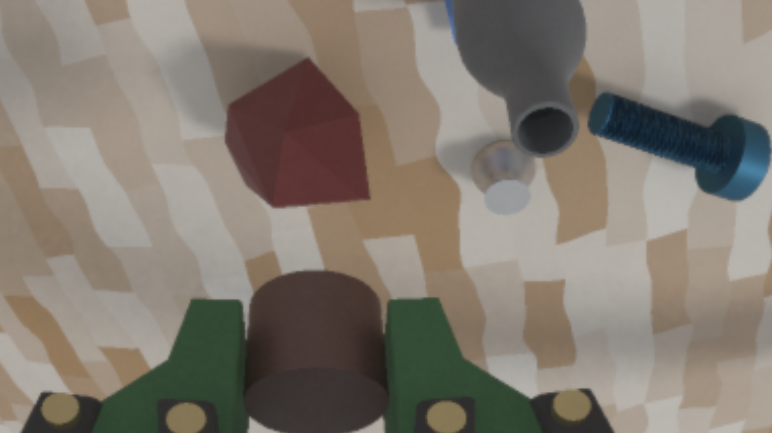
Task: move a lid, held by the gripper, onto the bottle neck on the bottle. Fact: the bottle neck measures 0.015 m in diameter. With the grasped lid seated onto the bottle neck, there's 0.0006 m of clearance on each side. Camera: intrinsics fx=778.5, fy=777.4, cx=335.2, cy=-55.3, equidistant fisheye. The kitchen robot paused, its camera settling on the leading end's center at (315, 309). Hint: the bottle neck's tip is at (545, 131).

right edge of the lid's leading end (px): (380, 303)
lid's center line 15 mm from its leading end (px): (316, 392)
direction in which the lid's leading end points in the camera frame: [-0.03, -0.44, 0.90]
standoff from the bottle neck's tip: 59.1 mm
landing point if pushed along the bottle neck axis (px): (347, 101)

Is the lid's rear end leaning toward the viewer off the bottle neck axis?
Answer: no

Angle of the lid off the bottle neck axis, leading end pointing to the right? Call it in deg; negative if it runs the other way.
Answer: -6

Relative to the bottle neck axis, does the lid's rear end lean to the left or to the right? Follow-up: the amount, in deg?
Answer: right, 6°

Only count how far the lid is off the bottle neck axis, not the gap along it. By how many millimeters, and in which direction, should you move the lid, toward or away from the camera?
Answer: 11.1 mm away from the camera
